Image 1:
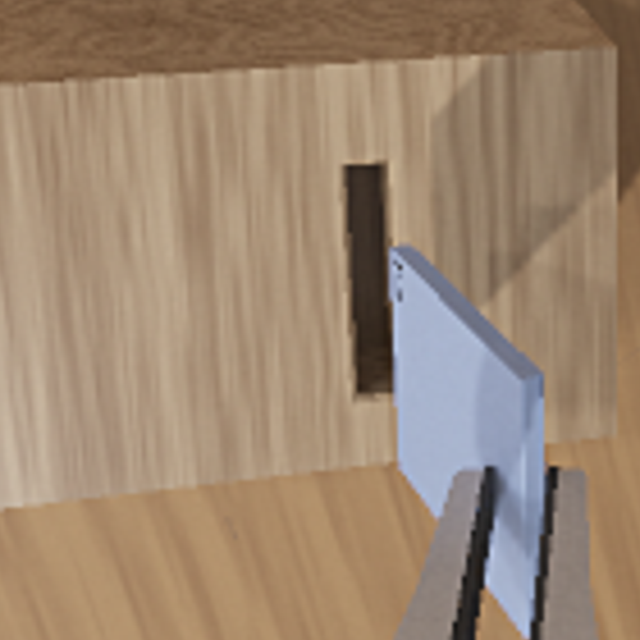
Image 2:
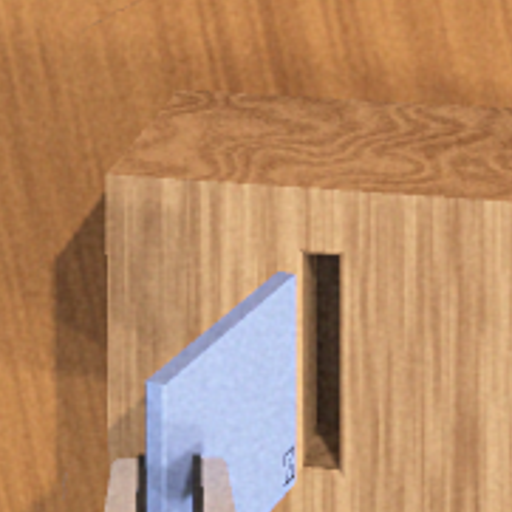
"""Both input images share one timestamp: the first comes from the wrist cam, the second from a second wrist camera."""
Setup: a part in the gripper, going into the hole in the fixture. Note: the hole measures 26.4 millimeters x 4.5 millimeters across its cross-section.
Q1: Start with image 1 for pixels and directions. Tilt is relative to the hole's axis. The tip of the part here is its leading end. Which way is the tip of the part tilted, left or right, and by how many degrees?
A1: Left, 14 degrees

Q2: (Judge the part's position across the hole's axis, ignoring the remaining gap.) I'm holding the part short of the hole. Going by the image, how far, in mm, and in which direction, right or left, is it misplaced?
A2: 2 mm, right

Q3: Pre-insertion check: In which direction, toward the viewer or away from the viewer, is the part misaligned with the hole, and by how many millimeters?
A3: Away from the viewer, 4 mm

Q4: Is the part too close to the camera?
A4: No.

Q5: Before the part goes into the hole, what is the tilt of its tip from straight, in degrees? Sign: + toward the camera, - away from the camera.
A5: +2°

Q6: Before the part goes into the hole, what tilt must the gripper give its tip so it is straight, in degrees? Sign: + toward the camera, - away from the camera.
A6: -2°

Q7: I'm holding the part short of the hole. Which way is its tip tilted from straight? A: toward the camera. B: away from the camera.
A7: A
